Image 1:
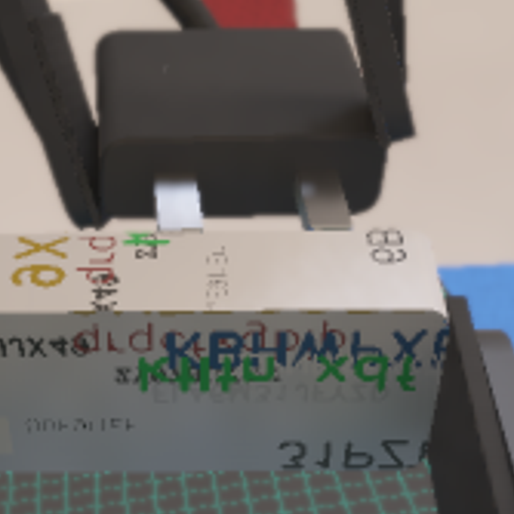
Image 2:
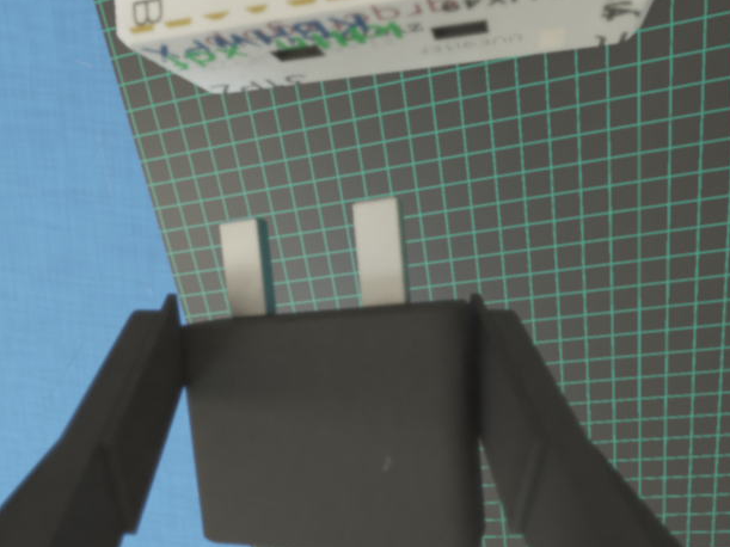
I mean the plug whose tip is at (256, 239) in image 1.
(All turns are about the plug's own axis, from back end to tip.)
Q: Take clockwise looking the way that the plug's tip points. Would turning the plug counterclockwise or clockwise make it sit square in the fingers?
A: Clockwise
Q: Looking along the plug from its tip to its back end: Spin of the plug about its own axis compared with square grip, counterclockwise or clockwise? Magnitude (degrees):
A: Clockwise, 21°
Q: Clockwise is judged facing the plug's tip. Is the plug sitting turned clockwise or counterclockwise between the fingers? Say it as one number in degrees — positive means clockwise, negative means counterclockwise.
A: 21
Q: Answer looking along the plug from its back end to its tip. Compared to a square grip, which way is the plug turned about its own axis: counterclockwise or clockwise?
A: Counterclockwise
